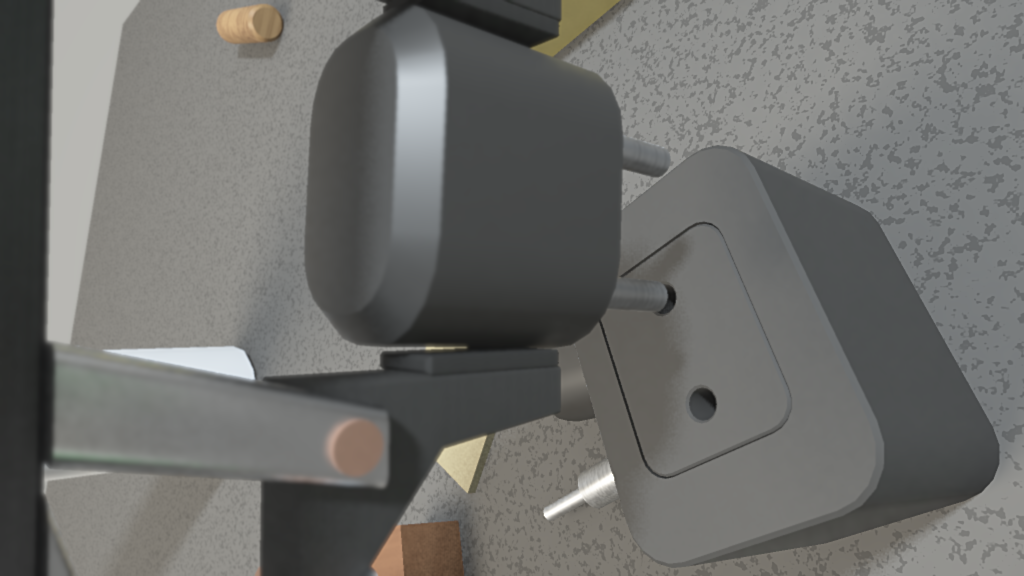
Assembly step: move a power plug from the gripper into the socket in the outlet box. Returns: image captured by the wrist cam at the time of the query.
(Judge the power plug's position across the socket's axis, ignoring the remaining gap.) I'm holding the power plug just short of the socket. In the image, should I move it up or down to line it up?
down
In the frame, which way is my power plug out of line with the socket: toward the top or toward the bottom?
top
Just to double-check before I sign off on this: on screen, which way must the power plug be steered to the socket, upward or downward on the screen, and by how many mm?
Downward, 16.9 mm
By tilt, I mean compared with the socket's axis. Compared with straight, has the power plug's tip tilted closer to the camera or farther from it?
Farther from the camera.
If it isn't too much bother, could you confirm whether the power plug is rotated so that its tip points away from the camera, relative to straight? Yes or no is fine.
Yes
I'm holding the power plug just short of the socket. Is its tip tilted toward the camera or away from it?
Away from the camera.
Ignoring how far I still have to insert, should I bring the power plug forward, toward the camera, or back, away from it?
I should bring it back.
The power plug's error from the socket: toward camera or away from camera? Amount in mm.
Toward camera, 4.8 mm.
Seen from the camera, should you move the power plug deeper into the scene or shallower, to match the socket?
Deeper
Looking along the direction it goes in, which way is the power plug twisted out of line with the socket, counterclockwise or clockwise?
It's twisted 29° clockwise out of line.
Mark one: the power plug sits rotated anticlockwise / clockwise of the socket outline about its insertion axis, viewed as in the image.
clockwise
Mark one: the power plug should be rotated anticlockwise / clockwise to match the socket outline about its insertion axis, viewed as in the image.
anticlockwise
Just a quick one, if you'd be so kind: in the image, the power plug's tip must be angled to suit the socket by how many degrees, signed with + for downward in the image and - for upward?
+4°
